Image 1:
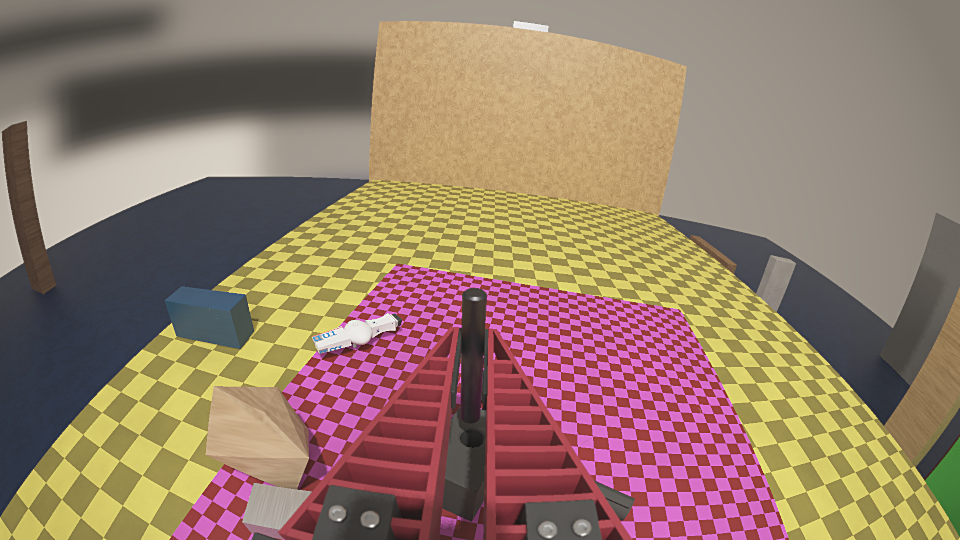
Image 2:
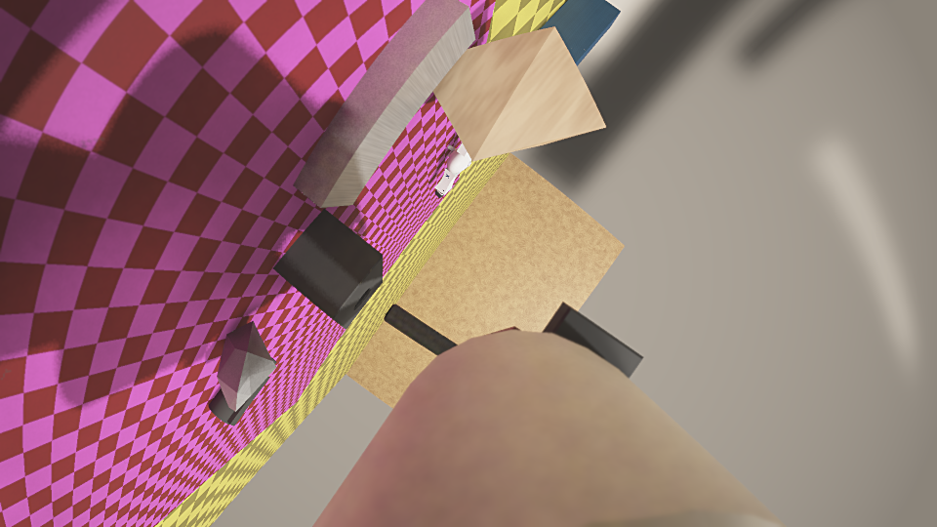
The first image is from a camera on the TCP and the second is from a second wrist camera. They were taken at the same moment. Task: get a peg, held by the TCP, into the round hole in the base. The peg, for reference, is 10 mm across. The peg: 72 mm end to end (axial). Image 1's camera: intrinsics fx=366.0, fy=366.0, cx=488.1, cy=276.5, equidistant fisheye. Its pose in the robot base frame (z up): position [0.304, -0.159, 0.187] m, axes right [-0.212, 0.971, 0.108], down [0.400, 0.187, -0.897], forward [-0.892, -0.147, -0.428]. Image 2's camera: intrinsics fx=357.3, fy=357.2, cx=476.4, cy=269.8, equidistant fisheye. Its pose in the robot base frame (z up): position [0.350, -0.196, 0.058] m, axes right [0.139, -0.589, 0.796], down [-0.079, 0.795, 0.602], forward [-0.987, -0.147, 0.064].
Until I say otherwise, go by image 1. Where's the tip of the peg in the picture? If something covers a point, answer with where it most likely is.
[470, 417]
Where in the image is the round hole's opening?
[472, 437]
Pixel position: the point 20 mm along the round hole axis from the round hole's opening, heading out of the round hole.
[475, 412]
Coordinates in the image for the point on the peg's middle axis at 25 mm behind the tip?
[471, 381]
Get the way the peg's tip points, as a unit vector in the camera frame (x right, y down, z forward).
[-0.05, 0.90, 0.43]
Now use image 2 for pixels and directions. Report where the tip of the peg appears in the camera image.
[388, 311]
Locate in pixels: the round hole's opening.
[362, 298]
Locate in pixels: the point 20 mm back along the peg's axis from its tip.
[422, 334]
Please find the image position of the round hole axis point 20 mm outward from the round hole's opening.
[395, 323]
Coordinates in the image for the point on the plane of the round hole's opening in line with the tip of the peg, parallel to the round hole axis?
[366, 294]
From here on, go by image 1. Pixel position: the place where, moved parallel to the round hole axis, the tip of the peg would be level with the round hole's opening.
[468, 433]
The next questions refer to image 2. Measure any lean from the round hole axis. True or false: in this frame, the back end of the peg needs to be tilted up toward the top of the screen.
False
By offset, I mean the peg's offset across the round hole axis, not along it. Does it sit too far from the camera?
Yes.
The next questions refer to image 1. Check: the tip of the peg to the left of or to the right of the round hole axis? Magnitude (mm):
2.2 mm left
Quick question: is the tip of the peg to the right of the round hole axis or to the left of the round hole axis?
left
